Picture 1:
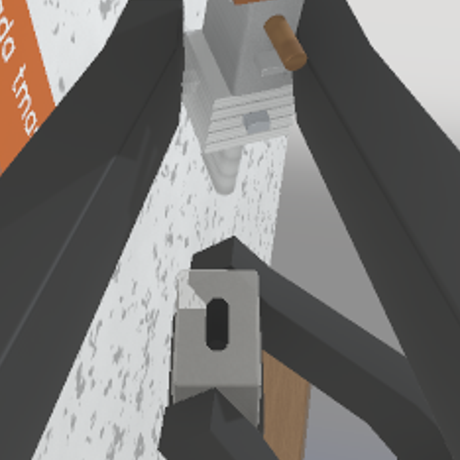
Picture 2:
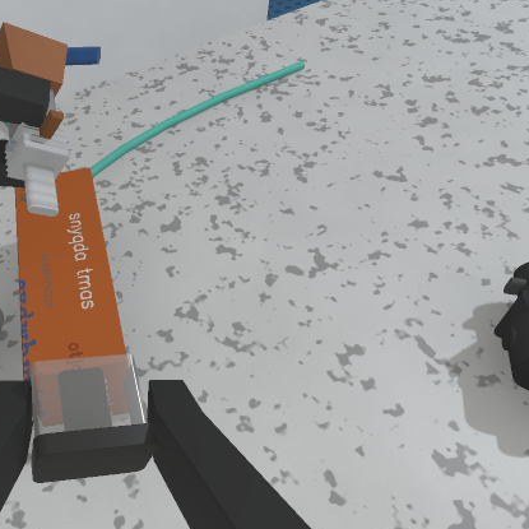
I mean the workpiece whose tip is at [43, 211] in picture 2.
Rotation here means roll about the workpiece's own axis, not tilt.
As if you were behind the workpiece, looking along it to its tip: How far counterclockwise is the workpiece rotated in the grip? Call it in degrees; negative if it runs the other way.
21

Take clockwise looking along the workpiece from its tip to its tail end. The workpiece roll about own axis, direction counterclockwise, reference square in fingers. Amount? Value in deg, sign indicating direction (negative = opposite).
-21

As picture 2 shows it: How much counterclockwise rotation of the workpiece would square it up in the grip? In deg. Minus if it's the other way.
21

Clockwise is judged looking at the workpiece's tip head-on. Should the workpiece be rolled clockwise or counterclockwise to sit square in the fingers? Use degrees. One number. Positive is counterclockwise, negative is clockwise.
21
